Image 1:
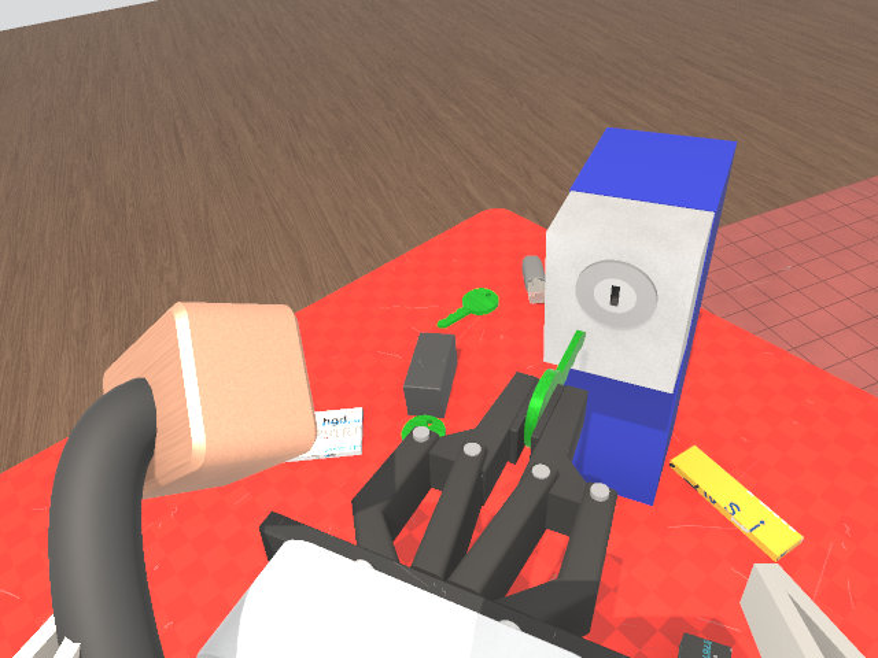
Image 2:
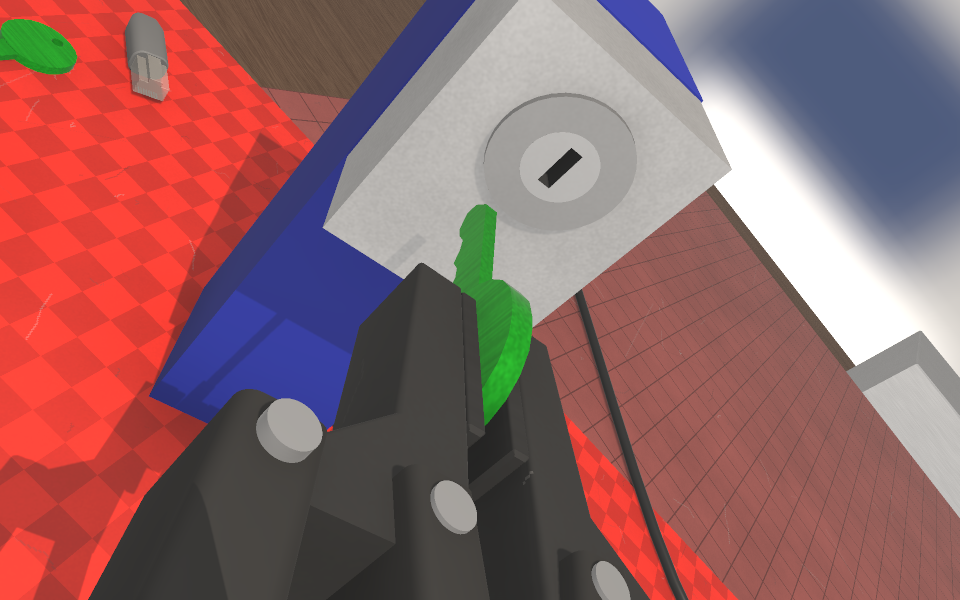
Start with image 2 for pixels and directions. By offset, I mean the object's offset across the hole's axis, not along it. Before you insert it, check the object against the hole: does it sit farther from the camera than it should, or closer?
Farther

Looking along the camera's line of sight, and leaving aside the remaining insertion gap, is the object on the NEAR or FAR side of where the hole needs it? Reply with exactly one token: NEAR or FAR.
FAR

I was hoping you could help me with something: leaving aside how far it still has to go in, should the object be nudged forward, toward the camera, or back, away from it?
forward

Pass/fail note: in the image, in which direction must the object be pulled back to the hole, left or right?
Right
